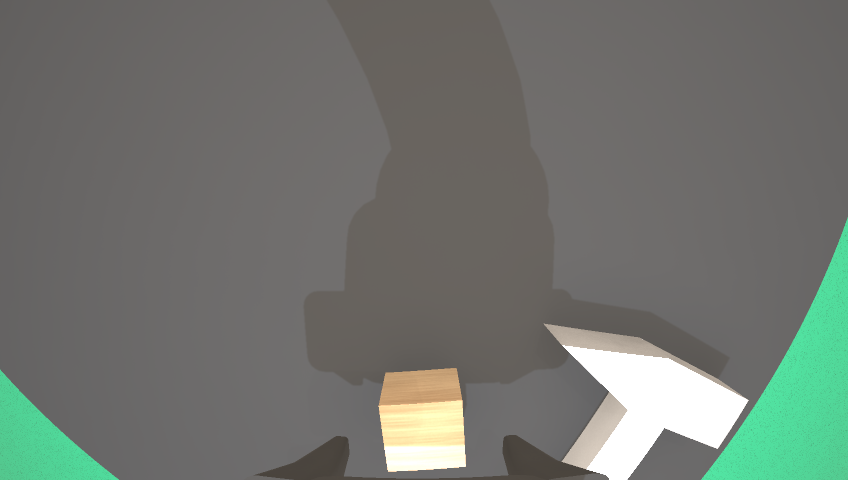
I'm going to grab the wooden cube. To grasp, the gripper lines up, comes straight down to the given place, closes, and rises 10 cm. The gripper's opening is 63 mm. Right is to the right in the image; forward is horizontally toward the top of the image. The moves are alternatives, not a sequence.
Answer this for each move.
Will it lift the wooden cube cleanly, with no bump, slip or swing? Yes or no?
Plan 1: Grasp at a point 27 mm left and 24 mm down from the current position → No
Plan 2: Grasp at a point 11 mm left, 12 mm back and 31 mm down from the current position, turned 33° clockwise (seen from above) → No
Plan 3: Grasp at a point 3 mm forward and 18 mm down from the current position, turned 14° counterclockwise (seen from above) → Yes
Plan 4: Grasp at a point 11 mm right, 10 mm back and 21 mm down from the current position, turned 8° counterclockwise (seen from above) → Yes
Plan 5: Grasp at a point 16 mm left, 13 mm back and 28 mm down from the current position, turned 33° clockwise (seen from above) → No
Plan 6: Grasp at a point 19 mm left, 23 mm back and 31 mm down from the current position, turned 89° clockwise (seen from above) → No
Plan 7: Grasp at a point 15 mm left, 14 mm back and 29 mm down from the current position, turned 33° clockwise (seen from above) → No
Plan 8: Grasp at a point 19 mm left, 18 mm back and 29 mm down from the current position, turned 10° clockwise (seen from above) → No
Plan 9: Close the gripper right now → No
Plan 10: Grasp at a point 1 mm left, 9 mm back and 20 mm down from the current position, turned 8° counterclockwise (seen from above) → Yes
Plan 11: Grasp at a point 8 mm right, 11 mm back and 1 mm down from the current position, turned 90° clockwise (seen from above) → No
